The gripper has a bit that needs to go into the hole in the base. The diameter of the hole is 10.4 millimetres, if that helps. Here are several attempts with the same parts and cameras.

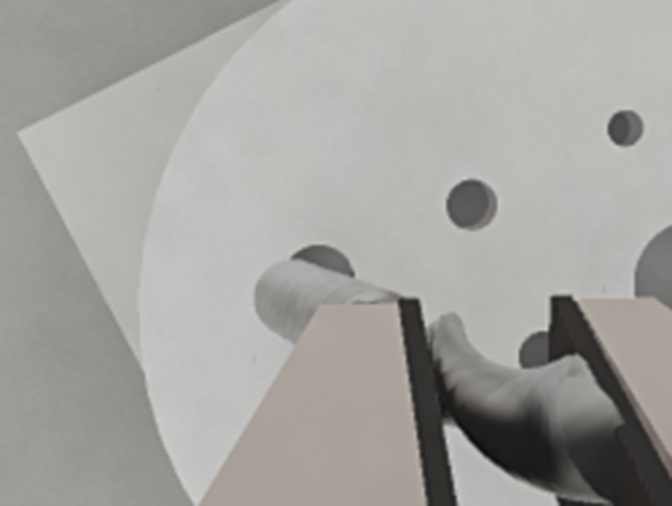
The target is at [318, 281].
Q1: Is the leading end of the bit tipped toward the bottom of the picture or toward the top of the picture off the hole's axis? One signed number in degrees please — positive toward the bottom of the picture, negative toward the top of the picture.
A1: 0.5
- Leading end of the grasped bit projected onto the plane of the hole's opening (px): [288, 277]
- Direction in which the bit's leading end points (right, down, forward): [-0.27, -0.13, 0.95]
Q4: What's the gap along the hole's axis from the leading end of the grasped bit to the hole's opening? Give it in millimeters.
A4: Can't tell exactly when looking along the axis: probably 17 to 37 mm. A look from the side would settle it.

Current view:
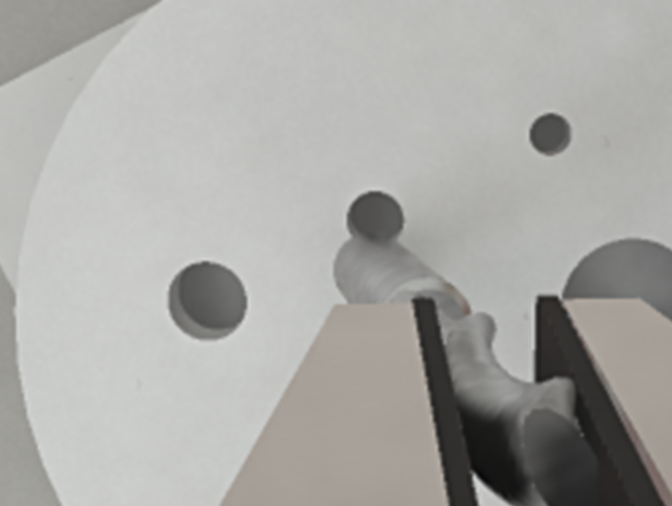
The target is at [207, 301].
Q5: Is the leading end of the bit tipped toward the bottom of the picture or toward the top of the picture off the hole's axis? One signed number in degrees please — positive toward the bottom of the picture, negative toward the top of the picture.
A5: 0.2
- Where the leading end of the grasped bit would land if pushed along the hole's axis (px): [371, 264]
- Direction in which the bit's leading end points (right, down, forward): [-0.13, -0.20, 0.97]
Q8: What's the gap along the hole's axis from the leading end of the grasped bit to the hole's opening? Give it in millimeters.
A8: Can't tell exactly when looking along the axis: probably 0 to 16 mm. A look from the side would settle it.

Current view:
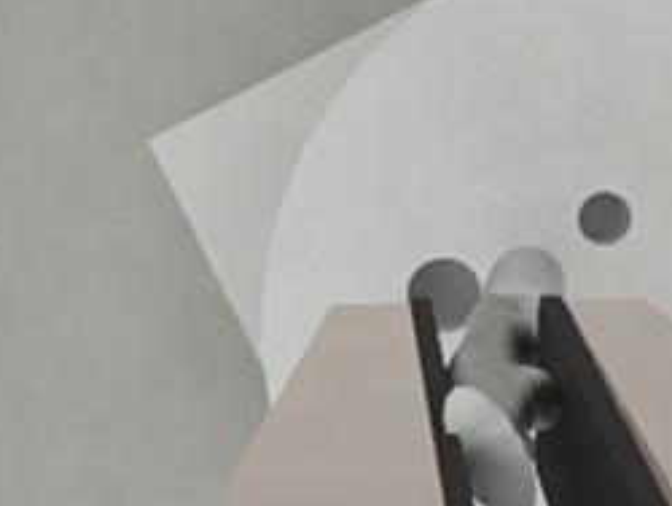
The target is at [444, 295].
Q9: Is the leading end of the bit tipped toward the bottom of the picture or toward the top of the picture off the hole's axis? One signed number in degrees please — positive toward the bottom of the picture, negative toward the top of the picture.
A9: -0.6
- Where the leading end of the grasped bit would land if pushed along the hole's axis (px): [517, 268]
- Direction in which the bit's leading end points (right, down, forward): [0.16, -0.16, 0.97]
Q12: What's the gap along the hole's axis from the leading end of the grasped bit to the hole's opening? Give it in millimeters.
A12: Can't tell exactly when looking along the axis: probably 11 to 30 mm. A look from the side would settle it.

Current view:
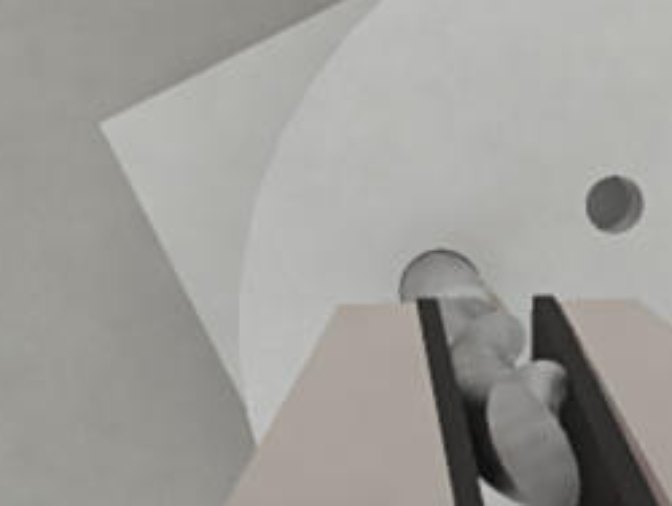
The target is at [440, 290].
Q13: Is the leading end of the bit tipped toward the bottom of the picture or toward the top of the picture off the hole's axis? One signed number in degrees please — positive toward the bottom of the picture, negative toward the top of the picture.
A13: 0.0
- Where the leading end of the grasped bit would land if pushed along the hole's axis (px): [439, 289]
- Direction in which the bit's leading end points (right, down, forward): [0.00, -0.15, 0.99]
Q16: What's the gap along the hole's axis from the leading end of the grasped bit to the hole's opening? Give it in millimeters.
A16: Can't tell exactly when looking along the axis: probably 0 to 13 mm. A look from the side would settle it.

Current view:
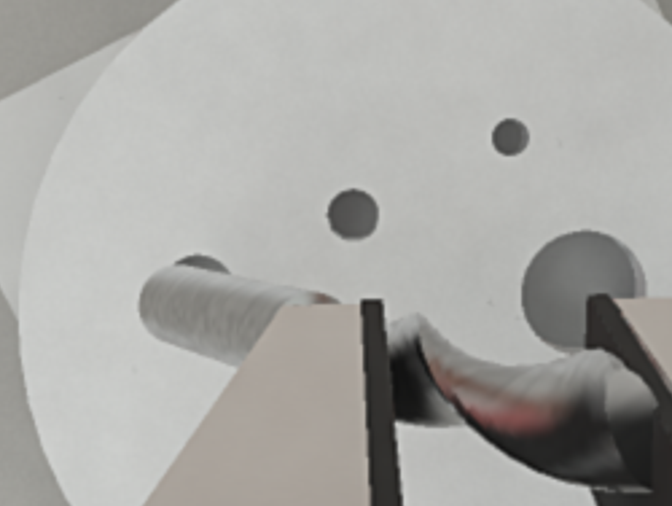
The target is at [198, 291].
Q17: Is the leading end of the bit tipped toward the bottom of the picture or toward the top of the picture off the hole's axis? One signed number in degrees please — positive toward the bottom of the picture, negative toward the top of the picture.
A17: 0.7
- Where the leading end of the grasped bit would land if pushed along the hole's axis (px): [197, 280]
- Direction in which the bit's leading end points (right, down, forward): [-0.48, -0.11, 0.87]
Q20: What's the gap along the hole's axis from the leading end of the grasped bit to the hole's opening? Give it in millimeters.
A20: Can't tell exactly when looking along the axis: probably 20 to 40 mm. A look from the side would settle it.

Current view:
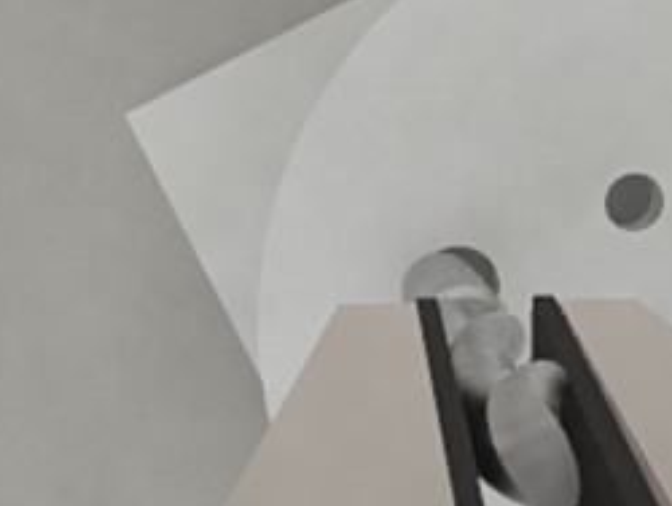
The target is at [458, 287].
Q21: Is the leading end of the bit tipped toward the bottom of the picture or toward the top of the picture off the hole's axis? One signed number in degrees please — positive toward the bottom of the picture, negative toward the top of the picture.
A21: 2.0
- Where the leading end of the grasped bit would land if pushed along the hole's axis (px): [439, 288]
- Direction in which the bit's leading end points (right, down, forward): [0.00, -0.15, 0.99]
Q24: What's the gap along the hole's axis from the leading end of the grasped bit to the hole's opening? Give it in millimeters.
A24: Can't tell exactly when looking along the axis: probably 0 to 13 mm. A look from the side would settle it.

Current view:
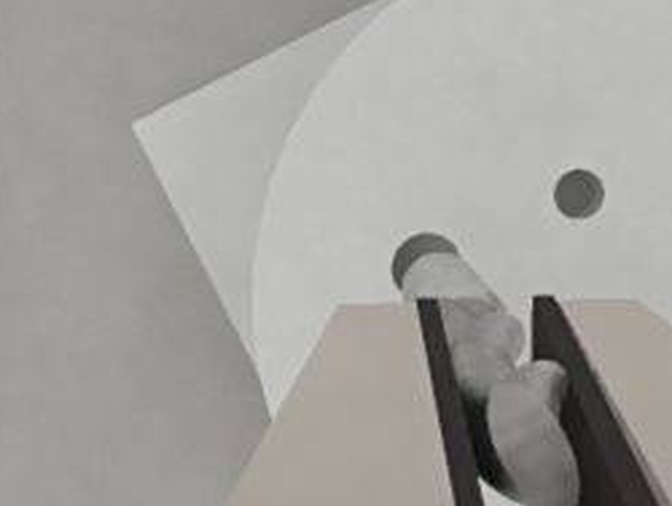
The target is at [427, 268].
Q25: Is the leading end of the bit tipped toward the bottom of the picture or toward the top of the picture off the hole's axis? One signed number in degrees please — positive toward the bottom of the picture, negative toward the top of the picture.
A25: 0.0
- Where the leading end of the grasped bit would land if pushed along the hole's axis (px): [427, 268]
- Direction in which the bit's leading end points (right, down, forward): [0.00, -0.15, 0.99]
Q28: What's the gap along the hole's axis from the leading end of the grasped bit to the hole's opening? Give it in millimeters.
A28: Can't tell exactly when looking along the axis: probably 19 to 40 mm. A look from the side would settle it.
